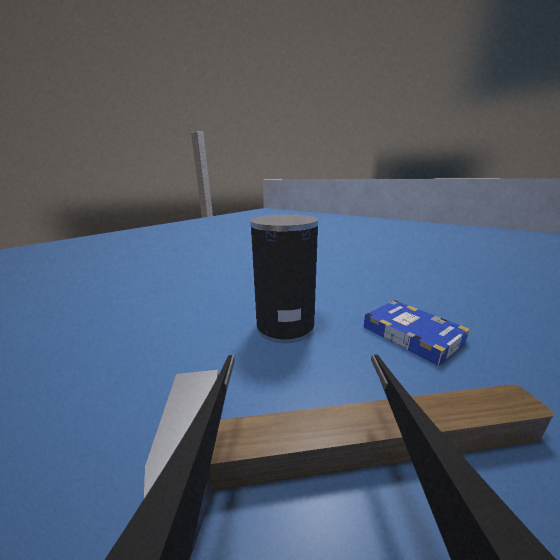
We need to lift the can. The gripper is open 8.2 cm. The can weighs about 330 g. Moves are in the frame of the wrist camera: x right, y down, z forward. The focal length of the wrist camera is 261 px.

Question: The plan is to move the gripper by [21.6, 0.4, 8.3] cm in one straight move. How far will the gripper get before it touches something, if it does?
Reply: About 16.3 cm

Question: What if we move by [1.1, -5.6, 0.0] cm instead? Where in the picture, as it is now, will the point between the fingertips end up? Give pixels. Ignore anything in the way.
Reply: [320, 263]

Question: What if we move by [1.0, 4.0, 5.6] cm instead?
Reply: [309, 385]
